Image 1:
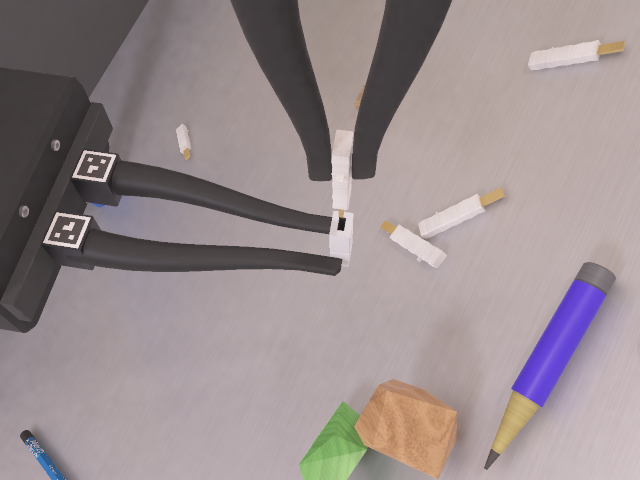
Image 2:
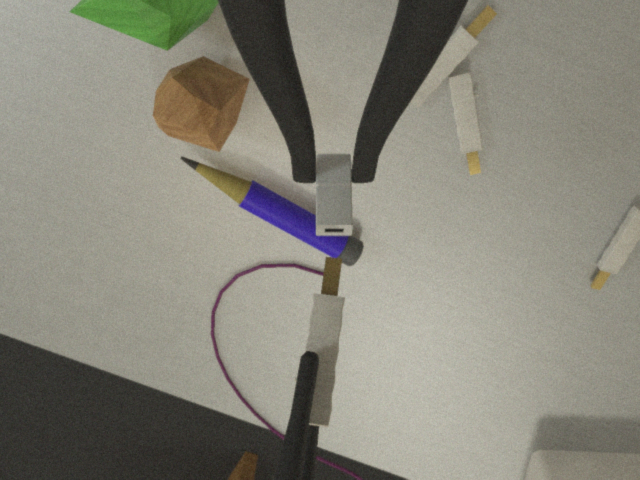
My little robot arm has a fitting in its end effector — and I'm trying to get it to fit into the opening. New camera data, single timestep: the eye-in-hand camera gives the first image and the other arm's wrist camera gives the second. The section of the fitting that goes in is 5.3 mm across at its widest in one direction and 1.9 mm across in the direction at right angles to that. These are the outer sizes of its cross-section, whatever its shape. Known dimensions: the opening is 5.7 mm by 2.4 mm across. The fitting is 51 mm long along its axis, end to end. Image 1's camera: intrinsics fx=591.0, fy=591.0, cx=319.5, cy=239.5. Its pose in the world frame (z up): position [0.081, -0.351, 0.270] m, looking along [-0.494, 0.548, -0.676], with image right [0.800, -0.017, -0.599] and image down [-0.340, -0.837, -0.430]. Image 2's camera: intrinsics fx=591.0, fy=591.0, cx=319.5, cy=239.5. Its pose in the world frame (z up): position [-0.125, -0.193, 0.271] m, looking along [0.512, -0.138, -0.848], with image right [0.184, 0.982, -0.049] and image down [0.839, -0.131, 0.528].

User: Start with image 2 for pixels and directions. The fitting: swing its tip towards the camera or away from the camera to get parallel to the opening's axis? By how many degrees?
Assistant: away, 1°
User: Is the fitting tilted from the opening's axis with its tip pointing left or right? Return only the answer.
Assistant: right
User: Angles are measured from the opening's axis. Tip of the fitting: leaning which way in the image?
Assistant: Right
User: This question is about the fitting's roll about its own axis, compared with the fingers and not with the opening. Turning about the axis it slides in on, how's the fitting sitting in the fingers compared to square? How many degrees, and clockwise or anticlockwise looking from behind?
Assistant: 11 degrees clockwise
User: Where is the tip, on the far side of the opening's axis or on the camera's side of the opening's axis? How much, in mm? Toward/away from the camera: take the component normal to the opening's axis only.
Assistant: 0.0 mm
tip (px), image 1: (341, 211)
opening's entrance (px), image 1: (341, 224)
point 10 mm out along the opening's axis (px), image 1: (341, 210)
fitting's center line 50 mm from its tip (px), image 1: (342, 145)
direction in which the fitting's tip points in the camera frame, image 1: [0.03, 0.37, 0.93]
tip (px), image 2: (334, 258)
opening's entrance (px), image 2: (334, 230)
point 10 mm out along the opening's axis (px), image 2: (334, 259)
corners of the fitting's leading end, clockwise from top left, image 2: (325, 256), (342, 258), (342, 260), (325, 258)
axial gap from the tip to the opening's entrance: 9.8 mm
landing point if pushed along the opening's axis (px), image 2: (333, 230)
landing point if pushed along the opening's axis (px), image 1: (341, 224)
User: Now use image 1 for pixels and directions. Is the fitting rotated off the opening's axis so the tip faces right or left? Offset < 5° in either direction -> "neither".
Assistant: neither
